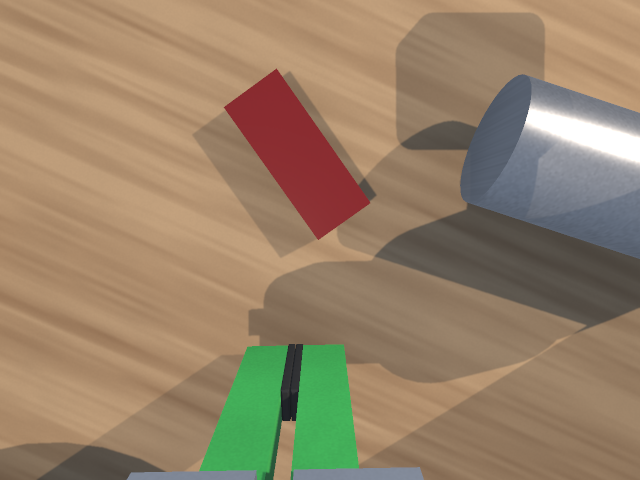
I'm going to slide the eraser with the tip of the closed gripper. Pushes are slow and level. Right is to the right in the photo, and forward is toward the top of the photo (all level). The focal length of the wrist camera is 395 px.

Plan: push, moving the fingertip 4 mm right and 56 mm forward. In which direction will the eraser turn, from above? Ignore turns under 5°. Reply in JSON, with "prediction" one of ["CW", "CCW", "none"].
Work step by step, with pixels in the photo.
The push goes from [296, 356] to [306, 193].
In the photo, it goes mostly up.
The center of mass is at [298, 158].
The push's line passes right of the center of mass.
Pushing up, right of the center of mass, turns it counterclockwise.
Answer: {"prediction": "CCW"}
